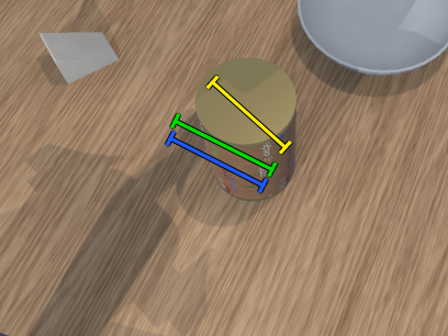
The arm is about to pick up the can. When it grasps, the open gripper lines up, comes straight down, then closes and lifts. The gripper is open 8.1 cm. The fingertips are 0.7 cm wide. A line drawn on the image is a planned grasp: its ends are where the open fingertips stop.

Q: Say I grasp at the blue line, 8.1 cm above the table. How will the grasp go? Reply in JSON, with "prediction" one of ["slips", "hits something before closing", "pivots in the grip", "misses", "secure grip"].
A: {"prediction": "misses"}
